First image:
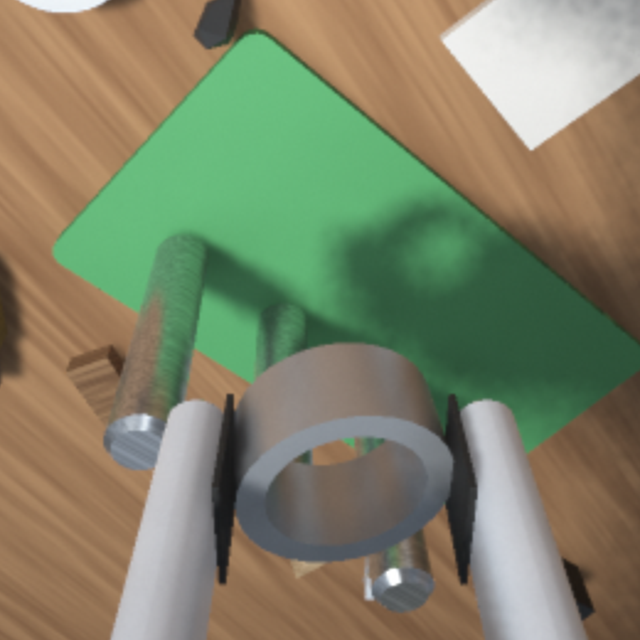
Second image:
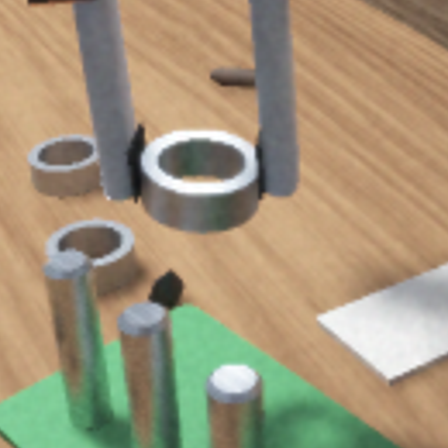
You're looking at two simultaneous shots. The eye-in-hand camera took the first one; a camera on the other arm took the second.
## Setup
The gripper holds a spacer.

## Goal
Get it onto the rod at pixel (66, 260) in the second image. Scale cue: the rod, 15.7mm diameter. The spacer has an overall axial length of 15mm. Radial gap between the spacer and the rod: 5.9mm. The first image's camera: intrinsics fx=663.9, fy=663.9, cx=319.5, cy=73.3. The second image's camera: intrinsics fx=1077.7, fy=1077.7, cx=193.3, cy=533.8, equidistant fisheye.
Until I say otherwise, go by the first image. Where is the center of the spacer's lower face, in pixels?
[333, 415]
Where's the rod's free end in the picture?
[139, 450]
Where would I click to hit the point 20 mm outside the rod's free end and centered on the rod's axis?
[116, 549]
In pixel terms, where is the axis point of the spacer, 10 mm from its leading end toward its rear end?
[342, 466]
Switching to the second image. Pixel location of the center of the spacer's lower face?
[200, 200]
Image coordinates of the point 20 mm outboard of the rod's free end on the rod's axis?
[58, 205]
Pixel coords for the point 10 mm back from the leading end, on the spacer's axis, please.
[201, 173]
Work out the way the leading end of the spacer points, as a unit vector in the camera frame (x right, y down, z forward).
[-0.03, 0.62, 0.79]
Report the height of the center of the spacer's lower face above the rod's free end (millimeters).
10.8
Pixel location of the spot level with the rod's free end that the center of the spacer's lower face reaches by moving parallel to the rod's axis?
[202, 228]
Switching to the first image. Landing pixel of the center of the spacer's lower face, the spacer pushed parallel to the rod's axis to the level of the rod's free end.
[329, 369]
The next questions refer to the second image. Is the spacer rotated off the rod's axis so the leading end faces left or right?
Left
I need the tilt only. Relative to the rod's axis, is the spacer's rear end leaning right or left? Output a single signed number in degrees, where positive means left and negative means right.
-4
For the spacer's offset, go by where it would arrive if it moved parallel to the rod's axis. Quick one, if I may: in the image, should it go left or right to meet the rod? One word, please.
left
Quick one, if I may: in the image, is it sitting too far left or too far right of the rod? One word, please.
right
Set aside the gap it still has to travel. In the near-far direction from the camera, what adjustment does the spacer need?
Move it nearer the camera.
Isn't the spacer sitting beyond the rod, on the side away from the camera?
Yes
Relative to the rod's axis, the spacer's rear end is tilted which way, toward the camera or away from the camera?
Toward
